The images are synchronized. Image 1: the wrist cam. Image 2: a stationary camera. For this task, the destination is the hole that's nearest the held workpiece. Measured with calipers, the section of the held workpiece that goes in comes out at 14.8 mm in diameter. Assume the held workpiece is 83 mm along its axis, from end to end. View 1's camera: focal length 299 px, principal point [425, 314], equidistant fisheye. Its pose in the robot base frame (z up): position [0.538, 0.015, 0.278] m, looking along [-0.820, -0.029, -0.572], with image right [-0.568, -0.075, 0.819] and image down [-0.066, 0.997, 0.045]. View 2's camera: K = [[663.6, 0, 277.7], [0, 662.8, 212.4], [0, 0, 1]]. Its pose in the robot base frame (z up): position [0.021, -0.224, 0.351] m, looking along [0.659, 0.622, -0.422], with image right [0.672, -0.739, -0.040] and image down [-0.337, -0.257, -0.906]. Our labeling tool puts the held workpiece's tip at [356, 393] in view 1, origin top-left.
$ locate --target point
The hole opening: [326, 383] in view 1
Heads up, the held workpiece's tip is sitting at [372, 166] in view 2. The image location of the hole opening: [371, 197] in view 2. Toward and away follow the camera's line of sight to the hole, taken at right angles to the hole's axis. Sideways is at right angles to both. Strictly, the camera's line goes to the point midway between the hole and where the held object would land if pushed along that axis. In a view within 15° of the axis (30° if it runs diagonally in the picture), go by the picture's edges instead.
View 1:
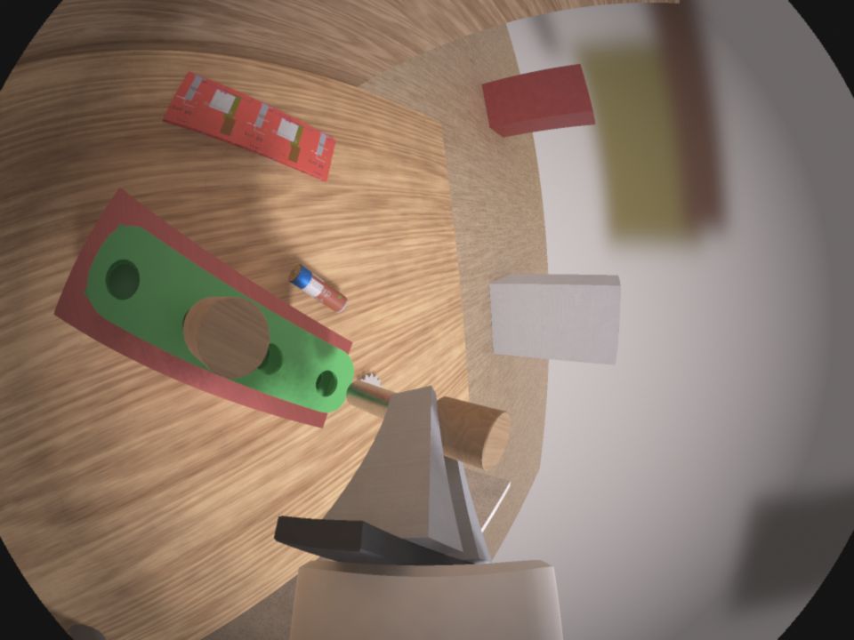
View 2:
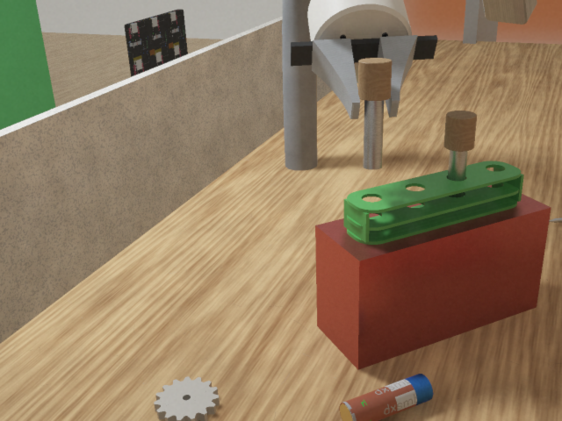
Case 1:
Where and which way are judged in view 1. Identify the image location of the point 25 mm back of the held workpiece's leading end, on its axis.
[389, 405]
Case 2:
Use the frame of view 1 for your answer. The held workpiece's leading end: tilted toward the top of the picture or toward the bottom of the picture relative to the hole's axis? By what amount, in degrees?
3° up
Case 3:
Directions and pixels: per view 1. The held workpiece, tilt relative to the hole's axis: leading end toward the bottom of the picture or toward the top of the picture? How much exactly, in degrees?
3° up
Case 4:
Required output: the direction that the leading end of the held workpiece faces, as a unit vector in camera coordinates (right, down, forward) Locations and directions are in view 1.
[-0.79, -0.07, 0.61]
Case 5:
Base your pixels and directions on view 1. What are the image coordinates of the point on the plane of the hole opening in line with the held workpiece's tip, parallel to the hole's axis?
[327, 383]
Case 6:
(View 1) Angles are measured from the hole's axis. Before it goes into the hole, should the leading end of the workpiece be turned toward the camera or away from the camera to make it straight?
toward
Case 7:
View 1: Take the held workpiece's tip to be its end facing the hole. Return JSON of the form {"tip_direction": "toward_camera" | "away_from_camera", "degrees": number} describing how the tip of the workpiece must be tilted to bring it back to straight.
{"tip_direction": "toward_camera", "degrees": 2}
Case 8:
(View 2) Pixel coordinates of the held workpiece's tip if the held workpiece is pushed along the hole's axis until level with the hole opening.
[371, 198]
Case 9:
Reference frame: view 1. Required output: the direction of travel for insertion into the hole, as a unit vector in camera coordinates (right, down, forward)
[-0.82, -0.04, 0.57]
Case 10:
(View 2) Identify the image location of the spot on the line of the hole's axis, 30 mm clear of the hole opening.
[372, 162]
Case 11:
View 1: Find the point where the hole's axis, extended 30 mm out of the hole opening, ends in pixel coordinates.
[360, 395]
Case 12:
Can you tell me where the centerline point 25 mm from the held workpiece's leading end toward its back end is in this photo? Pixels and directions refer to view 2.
[373, 136]
